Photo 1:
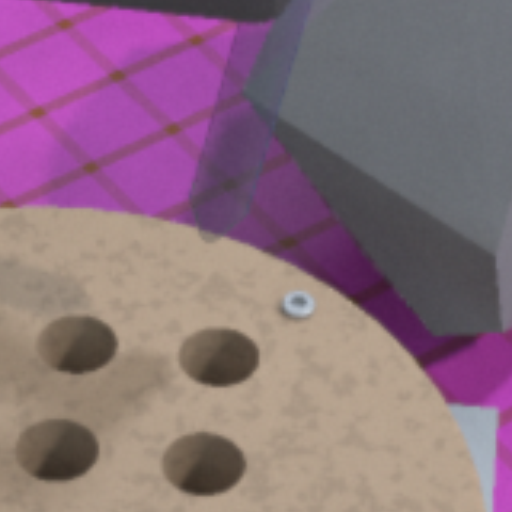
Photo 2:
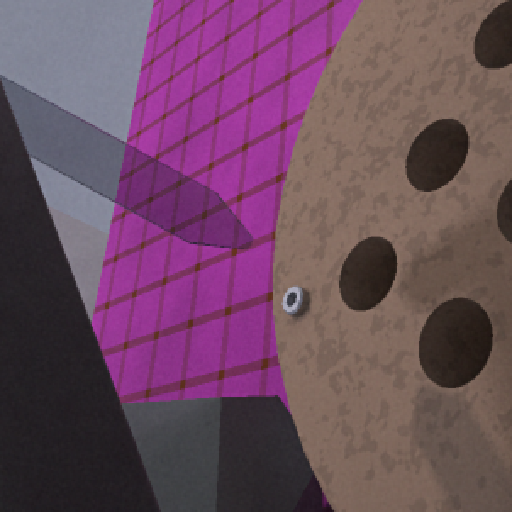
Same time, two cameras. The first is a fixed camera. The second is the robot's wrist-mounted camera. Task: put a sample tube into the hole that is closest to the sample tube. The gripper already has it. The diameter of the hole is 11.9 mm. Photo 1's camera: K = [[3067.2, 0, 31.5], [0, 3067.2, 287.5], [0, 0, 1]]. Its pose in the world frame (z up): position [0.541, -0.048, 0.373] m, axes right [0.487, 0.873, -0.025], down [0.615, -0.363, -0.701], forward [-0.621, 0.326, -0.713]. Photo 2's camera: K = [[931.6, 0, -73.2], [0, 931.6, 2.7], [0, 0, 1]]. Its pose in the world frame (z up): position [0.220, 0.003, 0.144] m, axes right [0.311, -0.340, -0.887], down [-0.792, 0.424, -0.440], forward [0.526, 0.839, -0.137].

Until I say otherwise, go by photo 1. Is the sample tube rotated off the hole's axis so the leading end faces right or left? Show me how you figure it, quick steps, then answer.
Leading end at [208, 238]
30 mm back along its center line: [252, 88]
If it were straight, that would be at [212, 79]
The difference has a component of 40.5 px right
At about 7.47 px/mm, that's 40.5 / 7.47 = 5.4 mm
Its back end leans asin(5.4 / 30) = 10° that way, so its leading end points left
Final answer: Left
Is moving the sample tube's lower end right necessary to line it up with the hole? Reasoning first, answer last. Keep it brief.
Leading end at [208, 238], hole at [218, 356]
Gap along the axis ≈ 20.6 mm
Pushed straight in, it lands at [206, 339]
Its miss has a component of 13.0 px left
Scale that way ≈ 6.88 px/mm
Offset = 13.0 / 6.88 = 1.9 mm
Final answer: Yes
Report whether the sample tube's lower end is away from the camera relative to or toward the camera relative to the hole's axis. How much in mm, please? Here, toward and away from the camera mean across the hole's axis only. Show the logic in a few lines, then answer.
Photo 1: leading end at [208, 238], hole at [218, 356]
Photo 2: leading end at [249, 243], hole at [367, 273]
Let g be the gap along the axis, d the offset away from photo 1's camera, and s the offset to the right in photo 1
s ≈ -1.9 mm
In photo 1 it looks 16.7 mm out along the axis: 0.68 g + 0.73 d = 16.7
In photo 2 it looks 3.6 mm across the axis (down is positive): 1.0 d - 0.06 s = 3.6
Solving: g = 20.8 mm, d = 3.5 mm
Final answer: Away, 3.5 mm
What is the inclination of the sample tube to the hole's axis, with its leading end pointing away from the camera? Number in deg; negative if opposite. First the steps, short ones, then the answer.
If it were straight, the sample tube would be seen about 45° from end-on
It's seen about 44° from end-on
Its back end leans 45 - 44 = 1° toward the camera, so its leading end points away from the camera
Final answer: +1
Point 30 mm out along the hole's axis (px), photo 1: [222, 208]
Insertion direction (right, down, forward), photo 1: [0.02, 0.70, 0.71]
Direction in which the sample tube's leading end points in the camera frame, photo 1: [-0.15, 0.66, 0.74]
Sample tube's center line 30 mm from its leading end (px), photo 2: [69, 144]
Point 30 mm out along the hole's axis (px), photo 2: [200, 192]
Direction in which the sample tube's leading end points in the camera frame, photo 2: [0.88, 0.48, -0.04]
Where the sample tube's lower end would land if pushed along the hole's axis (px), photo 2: [364, 298]
